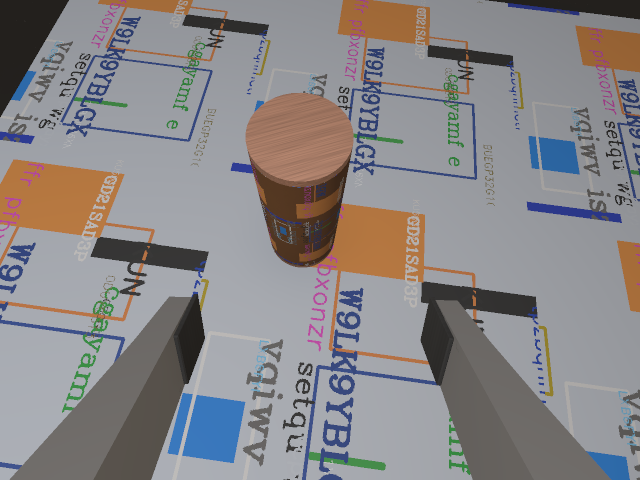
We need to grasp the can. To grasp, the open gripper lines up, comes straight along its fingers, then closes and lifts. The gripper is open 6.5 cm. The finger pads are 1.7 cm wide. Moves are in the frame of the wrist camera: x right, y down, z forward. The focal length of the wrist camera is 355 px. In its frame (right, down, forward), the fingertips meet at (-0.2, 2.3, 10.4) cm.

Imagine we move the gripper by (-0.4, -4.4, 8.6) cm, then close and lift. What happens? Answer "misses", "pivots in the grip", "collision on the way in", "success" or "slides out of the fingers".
slides out of the fingers

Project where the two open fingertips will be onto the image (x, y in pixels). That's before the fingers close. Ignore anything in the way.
(247, 198) and (369, 200)
